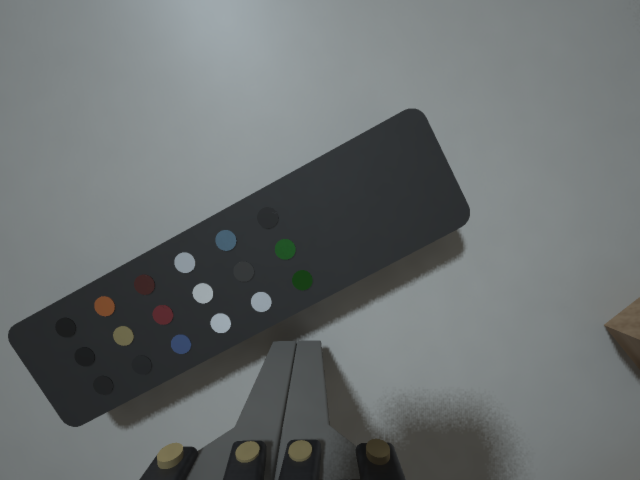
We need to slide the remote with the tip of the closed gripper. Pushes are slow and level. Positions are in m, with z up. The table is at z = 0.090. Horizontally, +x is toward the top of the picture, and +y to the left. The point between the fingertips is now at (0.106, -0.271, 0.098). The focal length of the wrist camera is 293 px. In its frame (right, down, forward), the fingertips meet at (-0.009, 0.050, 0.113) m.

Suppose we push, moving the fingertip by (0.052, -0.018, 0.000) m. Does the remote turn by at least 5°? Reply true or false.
true

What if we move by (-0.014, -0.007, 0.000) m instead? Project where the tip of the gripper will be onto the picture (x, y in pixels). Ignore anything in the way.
(315, 403)
